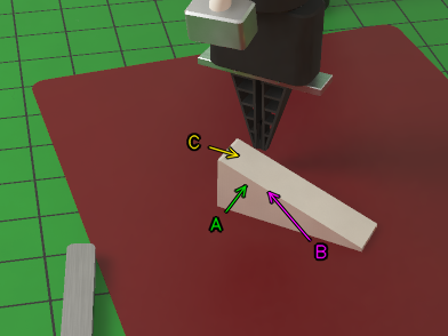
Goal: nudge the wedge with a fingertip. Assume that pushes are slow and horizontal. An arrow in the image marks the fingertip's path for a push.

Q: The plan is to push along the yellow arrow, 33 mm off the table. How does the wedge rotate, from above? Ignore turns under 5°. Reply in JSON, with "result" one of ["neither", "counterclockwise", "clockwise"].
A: {"result": "neither"}
